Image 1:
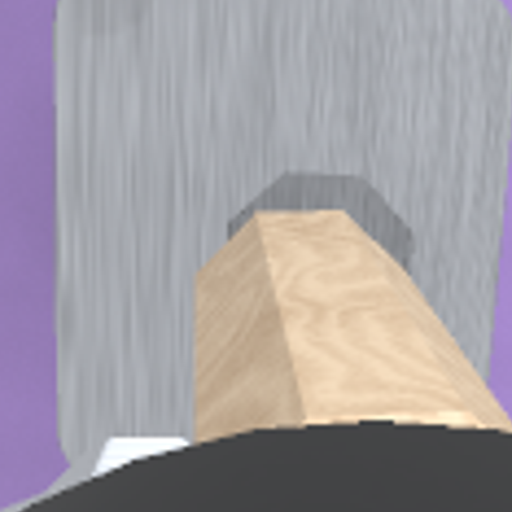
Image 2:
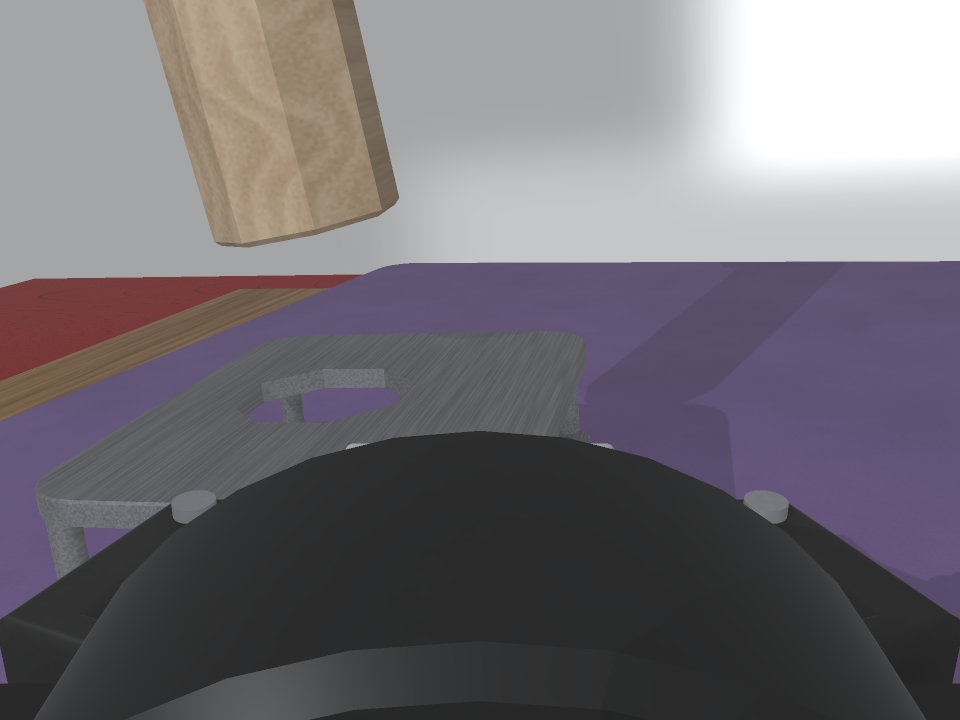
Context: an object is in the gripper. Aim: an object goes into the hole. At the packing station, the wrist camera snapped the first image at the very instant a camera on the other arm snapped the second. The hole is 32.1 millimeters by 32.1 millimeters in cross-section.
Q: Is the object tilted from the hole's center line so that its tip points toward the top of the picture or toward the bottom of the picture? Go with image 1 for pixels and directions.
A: down
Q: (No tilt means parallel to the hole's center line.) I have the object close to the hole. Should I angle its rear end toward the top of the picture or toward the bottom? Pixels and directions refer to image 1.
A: Bottom
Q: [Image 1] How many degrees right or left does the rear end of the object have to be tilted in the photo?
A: 7° left.
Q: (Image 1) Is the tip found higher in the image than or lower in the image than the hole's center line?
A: higher
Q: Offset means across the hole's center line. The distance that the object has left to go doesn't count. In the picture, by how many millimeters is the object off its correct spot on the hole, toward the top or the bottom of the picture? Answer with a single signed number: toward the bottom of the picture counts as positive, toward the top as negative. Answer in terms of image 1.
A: -1.0 mm
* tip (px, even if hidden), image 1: [300, 312]
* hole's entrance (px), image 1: [319, 264]
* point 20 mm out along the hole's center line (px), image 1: [314, 296]
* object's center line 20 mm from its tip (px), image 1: [311, 347]
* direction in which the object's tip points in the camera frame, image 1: [-0.13, -0.25, 0.96]
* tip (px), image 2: [309, 224]
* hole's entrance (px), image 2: [323, 393]
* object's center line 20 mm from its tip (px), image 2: [280, 111]
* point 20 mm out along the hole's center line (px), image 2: [311, 289]
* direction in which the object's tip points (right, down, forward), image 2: [0.20, 0.94, 0.29]
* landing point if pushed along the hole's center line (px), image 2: [330, 394]
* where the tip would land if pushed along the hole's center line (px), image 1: [309, 259]
